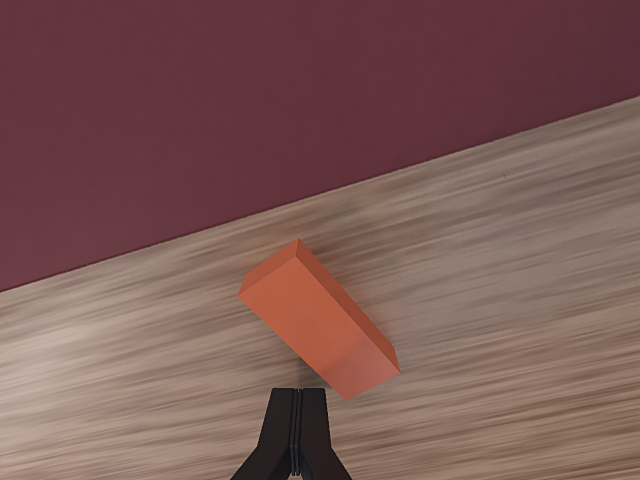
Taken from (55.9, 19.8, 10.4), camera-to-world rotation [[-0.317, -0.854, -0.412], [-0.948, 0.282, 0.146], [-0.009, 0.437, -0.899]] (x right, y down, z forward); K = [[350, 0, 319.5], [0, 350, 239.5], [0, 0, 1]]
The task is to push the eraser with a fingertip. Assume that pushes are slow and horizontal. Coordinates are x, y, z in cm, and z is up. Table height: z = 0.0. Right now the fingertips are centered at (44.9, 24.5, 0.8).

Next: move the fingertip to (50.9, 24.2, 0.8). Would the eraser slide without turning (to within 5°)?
No

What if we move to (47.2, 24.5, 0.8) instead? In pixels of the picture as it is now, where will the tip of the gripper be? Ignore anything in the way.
(278, 362)

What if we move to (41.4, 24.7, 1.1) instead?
(320, 463)
